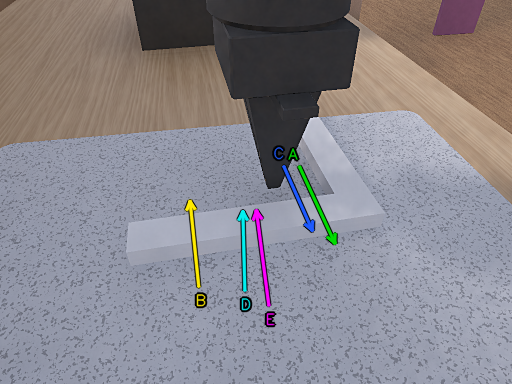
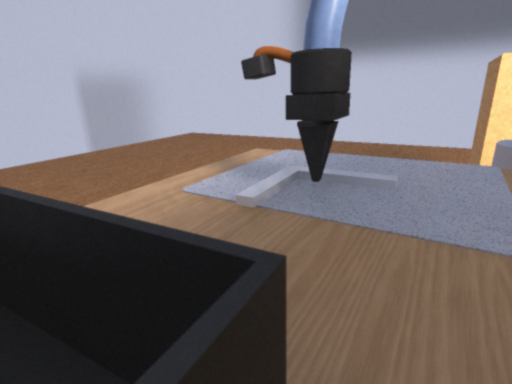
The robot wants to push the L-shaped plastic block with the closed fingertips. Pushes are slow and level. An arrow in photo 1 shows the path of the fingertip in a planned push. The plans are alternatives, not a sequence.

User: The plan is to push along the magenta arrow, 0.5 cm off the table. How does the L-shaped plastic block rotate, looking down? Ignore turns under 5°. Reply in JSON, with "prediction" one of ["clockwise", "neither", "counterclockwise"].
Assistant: {"prediction": "clockwise"}

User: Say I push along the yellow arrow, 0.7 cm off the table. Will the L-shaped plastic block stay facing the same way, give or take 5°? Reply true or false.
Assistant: false

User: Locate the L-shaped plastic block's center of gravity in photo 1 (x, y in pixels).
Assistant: (289, 183)

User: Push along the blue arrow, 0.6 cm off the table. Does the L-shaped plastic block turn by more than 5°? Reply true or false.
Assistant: false
